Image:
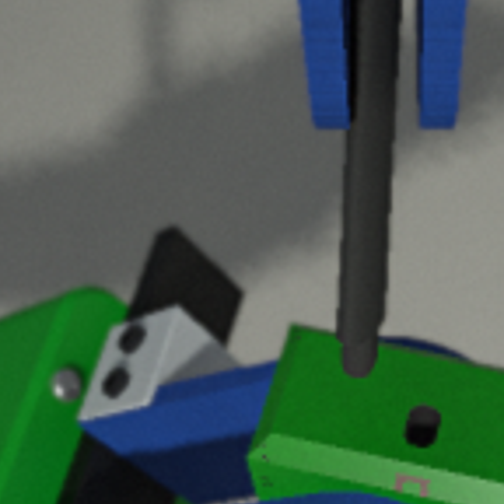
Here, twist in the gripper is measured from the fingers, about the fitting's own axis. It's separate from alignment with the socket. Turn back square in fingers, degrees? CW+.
-15°
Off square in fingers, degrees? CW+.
+15°
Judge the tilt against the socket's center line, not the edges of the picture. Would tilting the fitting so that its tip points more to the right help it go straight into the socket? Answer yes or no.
yes
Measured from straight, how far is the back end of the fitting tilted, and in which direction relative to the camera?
27°, away from the camera
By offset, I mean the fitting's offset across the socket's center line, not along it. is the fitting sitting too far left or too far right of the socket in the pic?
too far left
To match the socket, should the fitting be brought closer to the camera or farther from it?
Closer
